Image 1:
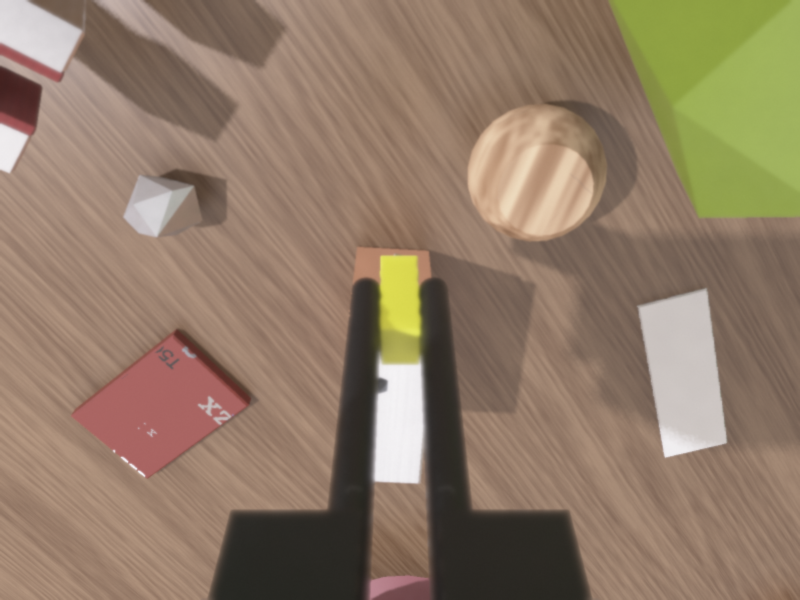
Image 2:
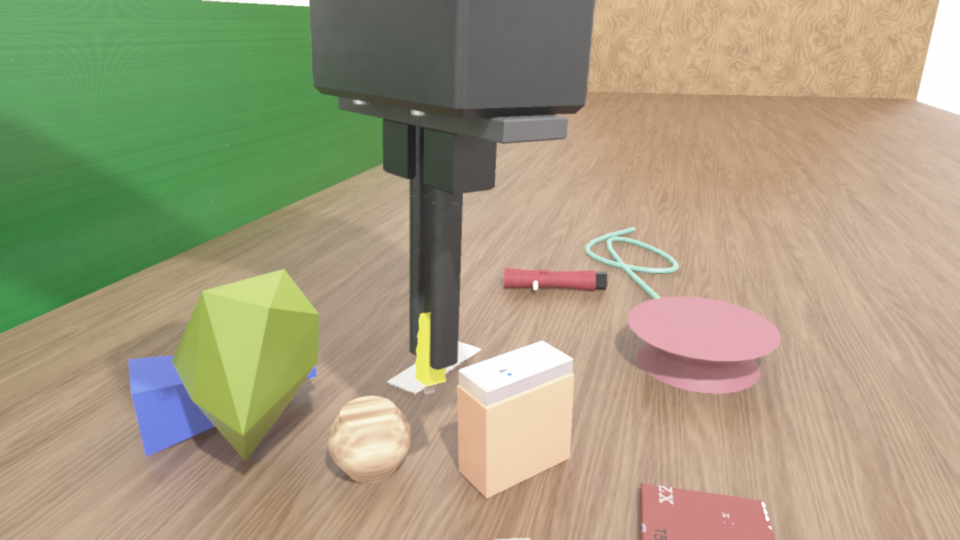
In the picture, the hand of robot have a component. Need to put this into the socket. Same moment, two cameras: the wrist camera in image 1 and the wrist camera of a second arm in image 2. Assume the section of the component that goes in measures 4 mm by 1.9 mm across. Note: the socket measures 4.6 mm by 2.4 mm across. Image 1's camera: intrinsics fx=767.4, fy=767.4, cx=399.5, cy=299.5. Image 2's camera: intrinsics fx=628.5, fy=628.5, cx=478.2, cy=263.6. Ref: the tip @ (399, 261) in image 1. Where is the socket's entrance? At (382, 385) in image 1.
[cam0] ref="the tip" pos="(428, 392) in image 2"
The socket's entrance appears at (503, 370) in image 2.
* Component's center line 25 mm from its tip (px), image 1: (400, 331)
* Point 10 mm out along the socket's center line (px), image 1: (382, 410)
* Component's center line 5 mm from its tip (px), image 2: (429, 379)
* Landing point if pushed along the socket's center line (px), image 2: (428, 394)
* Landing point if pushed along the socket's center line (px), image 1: (399, 259)

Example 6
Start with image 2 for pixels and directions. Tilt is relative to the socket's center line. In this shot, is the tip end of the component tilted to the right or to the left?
It's tilted to the left.

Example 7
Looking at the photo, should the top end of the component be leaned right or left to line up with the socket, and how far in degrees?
Left, 6°

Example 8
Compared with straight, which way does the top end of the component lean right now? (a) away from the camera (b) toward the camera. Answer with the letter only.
a

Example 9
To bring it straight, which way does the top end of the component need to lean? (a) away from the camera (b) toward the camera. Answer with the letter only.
b

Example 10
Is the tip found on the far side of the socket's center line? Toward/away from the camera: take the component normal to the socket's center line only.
No

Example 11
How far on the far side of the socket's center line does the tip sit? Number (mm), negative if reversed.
-16

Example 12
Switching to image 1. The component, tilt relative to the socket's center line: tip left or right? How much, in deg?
0°
